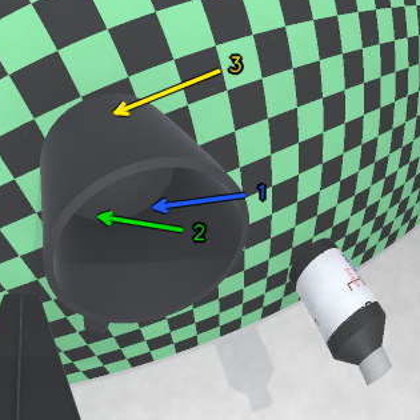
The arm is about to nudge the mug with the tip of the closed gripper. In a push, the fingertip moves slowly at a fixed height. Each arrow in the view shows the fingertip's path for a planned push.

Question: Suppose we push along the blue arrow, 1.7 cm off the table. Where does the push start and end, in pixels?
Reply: From (243, 195) to (154, 207)

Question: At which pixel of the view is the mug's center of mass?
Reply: (122, 203)

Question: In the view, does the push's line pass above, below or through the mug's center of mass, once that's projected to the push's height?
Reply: Below it

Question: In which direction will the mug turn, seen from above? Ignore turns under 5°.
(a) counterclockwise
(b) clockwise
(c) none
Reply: b
